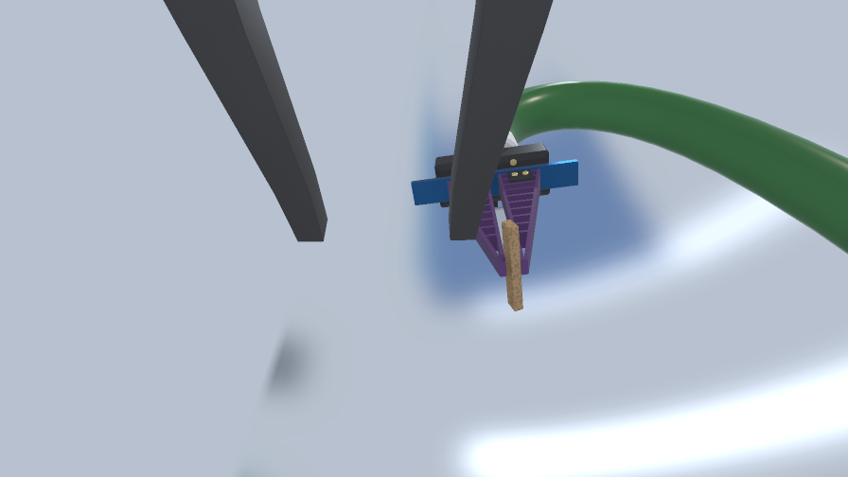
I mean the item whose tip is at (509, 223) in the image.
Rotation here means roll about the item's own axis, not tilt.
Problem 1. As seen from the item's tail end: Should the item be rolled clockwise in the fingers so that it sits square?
no

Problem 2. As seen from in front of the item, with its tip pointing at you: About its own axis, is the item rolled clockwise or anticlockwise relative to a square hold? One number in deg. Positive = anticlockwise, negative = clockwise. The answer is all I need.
20

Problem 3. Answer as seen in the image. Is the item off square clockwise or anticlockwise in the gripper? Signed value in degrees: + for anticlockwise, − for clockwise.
20
